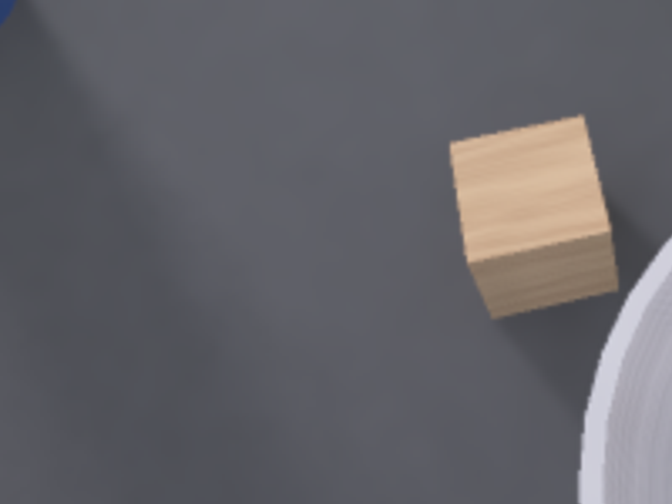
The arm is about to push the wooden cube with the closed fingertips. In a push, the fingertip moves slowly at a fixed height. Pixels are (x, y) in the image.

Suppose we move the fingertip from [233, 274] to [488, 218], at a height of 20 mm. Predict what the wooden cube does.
It slides along with almost no turn.
